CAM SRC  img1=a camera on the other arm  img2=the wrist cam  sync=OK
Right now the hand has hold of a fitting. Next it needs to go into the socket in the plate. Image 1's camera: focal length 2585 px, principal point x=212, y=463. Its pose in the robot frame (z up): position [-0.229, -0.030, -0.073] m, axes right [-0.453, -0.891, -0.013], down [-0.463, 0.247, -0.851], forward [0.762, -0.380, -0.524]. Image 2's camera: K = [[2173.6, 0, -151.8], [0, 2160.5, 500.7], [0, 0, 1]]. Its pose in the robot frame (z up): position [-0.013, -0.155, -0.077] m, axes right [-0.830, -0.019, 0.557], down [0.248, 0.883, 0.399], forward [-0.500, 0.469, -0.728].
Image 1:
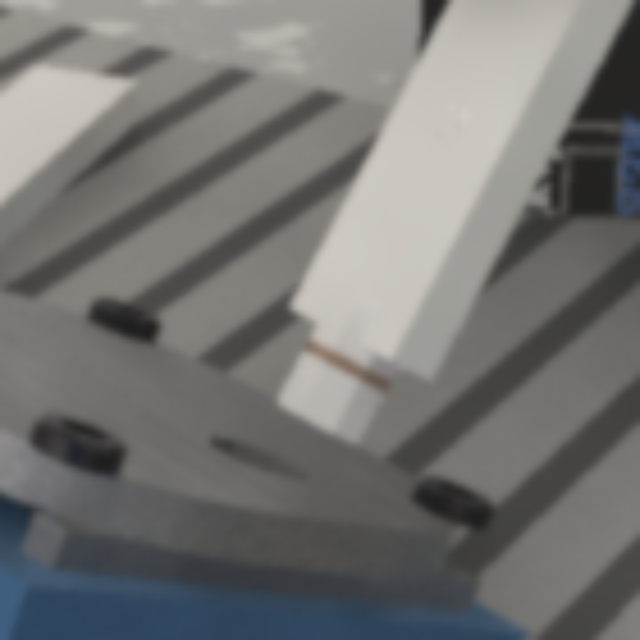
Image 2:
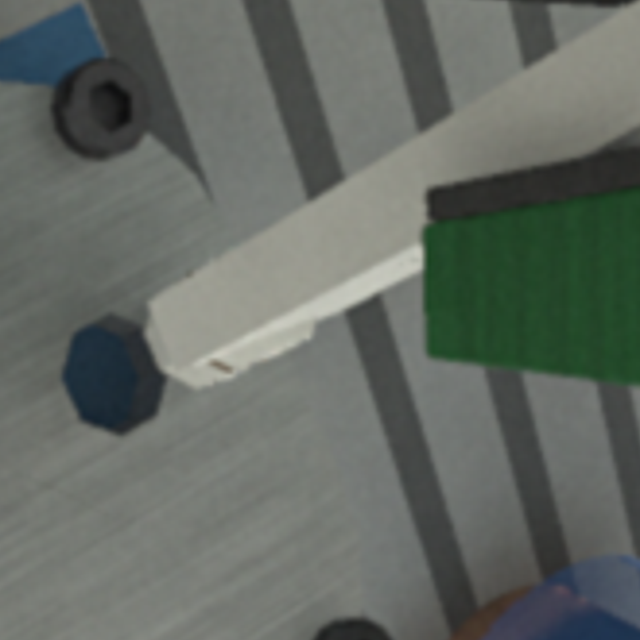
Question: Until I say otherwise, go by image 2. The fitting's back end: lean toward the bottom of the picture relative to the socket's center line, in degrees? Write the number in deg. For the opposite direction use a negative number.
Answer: -9.6
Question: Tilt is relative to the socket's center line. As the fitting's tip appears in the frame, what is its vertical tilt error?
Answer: Tip tilted down
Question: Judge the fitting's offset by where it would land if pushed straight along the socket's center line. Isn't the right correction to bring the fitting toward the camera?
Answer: Yes
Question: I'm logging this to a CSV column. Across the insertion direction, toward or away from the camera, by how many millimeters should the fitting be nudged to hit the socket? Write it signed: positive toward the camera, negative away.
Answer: 3.3
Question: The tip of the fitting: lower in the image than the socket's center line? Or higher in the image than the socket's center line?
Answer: Higher
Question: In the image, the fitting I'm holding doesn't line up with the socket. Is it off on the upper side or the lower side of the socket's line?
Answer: upper
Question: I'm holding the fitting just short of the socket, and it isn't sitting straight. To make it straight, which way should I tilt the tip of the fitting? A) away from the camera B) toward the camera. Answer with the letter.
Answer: B
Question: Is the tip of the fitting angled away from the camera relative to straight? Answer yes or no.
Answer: yes
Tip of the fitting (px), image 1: x=317, y=424
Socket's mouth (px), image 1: x=256, y=457
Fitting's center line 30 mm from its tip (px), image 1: x=524, y=31
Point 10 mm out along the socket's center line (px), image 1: x=309, y=324
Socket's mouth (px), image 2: x=115, y=374
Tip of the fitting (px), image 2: x=193, y=336
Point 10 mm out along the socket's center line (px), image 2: x=206, y=358
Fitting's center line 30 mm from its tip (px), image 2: x=494, y=167
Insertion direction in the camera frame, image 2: [-0.40, 0.04, 0.92]
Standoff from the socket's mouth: 4.1 mm
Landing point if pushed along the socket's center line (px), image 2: x=156, y=343
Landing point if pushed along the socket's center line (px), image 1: x=295, y=478
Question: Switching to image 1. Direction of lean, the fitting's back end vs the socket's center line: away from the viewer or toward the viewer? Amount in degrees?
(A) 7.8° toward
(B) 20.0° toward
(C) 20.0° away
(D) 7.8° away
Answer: D
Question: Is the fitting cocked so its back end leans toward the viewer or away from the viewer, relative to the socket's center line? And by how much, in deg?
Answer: Away, 7.8°
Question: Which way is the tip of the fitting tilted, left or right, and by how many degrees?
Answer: Left, 6.4 degrees
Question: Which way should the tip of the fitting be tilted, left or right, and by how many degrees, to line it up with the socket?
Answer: Right, 6.4 degrees
